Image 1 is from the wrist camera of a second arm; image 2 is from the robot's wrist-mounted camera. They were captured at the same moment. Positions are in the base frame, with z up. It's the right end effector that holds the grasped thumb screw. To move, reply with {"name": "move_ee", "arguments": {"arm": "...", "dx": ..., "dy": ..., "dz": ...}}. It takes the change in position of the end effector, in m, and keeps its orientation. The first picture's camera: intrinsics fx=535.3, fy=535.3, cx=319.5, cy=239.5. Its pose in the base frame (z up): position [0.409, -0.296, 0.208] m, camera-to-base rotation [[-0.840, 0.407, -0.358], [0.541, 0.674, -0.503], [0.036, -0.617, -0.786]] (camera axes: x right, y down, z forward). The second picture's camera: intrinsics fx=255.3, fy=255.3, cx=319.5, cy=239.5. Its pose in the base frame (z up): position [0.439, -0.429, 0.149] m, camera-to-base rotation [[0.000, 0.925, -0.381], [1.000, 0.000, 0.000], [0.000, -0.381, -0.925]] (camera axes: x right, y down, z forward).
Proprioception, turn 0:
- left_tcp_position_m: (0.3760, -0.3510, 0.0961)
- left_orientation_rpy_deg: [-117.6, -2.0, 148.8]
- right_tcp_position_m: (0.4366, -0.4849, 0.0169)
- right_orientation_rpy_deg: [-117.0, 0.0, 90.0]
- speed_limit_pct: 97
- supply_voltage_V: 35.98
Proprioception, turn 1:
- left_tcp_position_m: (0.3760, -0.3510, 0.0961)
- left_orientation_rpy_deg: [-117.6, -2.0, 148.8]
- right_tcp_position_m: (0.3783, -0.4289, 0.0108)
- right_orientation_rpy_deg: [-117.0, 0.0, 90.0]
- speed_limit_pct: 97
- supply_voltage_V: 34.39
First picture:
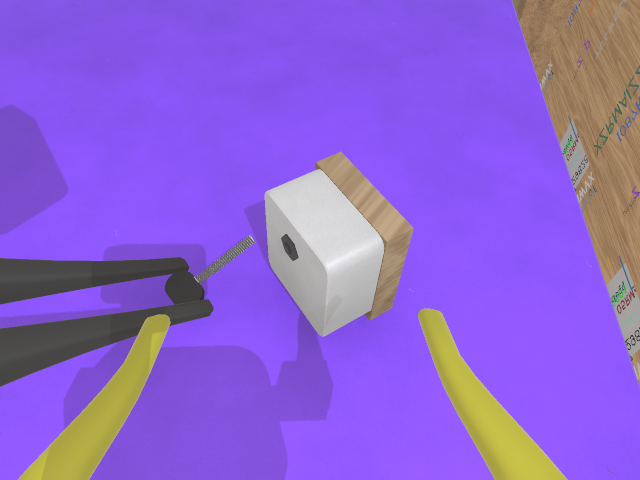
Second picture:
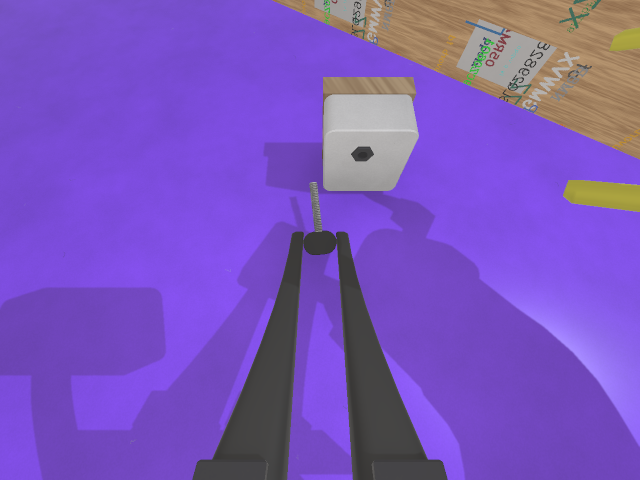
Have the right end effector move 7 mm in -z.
{"name": "move_ee", "arguments": {"arm": "right", "dx": 0.0000, "dy": 0.0000, "dz": -0.0070}}
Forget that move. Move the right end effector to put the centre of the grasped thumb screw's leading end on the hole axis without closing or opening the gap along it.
{"name": "move_ee", "arguments": {"arm": "right", "dx": 0.0000, "dy": 0.0268, "dz": 0.0212}}
